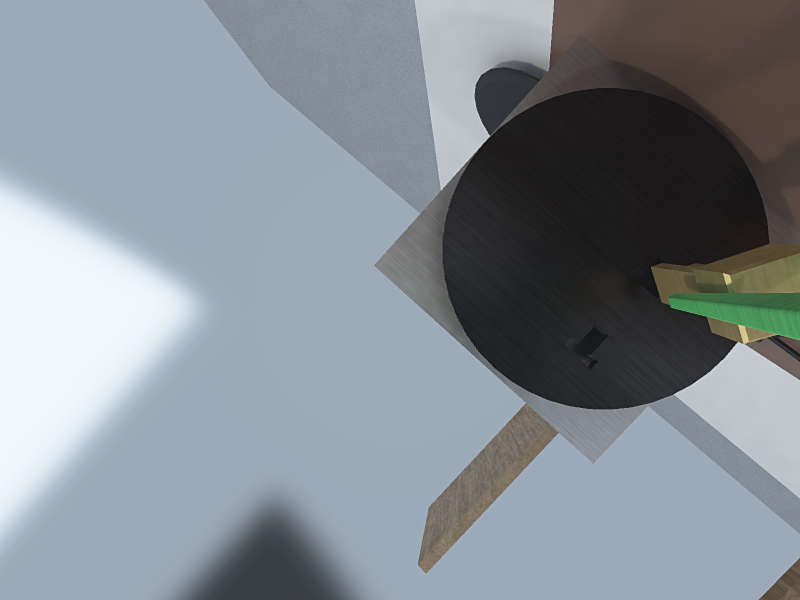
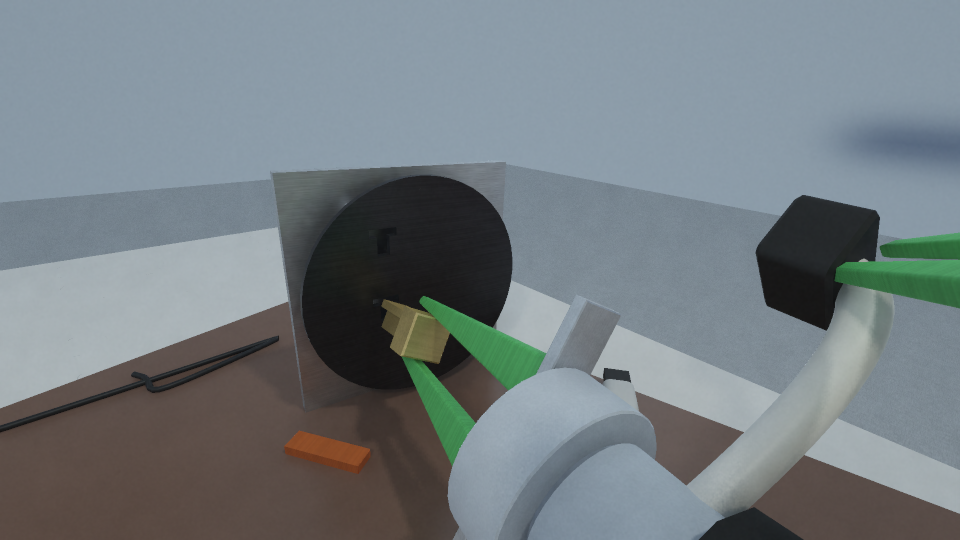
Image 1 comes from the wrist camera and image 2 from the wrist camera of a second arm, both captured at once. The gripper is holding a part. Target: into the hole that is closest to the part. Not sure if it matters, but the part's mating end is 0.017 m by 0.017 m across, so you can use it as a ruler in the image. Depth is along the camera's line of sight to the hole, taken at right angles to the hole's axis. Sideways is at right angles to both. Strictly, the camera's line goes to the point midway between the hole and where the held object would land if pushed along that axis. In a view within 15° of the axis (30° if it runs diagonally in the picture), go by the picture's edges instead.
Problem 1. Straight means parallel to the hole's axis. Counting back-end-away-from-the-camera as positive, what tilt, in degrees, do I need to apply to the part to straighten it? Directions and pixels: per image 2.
9 degrees
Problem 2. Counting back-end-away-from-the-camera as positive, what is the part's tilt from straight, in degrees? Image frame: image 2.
-9 degrees
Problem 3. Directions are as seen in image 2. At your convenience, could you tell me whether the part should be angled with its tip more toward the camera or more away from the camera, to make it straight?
Toward
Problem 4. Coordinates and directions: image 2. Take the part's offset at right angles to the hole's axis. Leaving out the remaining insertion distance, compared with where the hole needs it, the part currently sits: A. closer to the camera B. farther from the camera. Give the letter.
A
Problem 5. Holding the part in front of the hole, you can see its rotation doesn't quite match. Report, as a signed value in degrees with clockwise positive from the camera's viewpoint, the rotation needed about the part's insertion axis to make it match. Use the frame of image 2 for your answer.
-27 degrees
